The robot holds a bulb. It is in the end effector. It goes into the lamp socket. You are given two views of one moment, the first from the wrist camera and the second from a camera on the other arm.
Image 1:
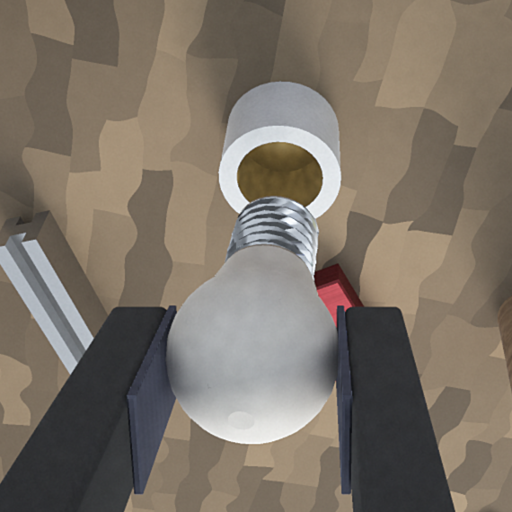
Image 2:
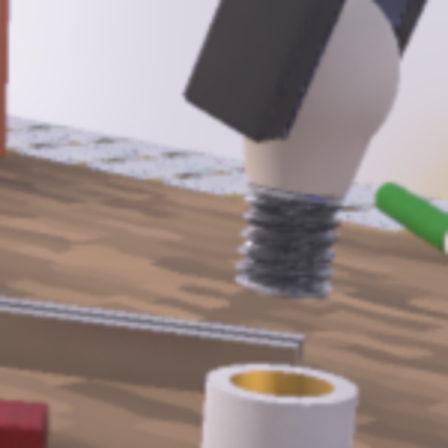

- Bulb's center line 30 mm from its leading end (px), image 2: [309, 104]
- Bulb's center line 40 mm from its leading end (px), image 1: [249, 376]
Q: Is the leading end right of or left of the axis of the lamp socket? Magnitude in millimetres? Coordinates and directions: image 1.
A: Right, 0.1 mm
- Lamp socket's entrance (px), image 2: [282, 383]
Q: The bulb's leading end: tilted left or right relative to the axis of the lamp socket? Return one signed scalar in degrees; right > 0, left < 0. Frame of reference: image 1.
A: 4
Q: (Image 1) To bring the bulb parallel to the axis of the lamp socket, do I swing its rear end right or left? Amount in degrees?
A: Right, 4 degrees
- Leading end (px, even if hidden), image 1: [276, 229]
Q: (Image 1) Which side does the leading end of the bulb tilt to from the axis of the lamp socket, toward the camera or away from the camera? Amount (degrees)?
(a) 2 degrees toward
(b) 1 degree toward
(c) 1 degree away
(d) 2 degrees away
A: d
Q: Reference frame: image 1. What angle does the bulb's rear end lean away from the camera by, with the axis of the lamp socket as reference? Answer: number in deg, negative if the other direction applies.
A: -2
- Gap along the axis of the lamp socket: 15.7 mm
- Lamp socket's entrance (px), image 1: [279, 178]
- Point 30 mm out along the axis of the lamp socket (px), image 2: [298, 204]
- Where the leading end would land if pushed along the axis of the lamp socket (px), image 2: [274, 382]
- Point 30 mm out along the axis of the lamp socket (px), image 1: [273, 269]
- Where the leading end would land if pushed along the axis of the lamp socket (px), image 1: [279, 185]
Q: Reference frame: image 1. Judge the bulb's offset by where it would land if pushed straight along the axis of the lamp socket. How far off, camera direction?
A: 1.6 mm too far from the camera.
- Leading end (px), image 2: [282, 290]
